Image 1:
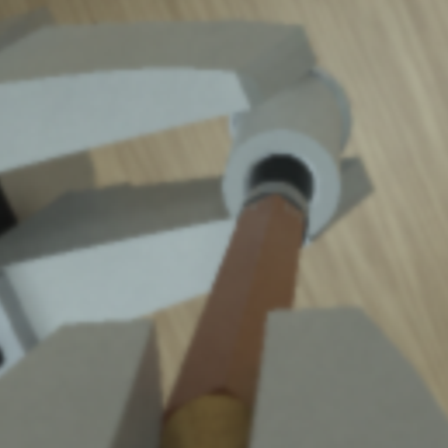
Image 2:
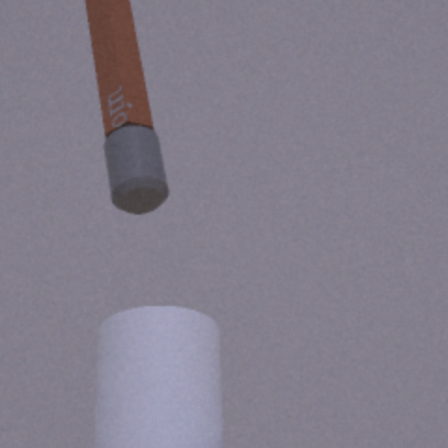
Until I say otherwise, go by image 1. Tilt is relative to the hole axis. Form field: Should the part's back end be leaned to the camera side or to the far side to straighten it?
The back end should be leaned 9° to the far side.
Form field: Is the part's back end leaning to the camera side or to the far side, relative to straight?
The back end leans 9° to the camera side.
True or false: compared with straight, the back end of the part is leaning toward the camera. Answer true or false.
true
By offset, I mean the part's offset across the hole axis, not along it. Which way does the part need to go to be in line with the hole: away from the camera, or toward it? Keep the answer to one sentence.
It needs to go away from the camera.
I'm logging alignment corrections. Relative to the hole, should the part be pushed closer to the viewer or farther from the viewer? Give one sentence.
It should be pushed farther from the viewer.
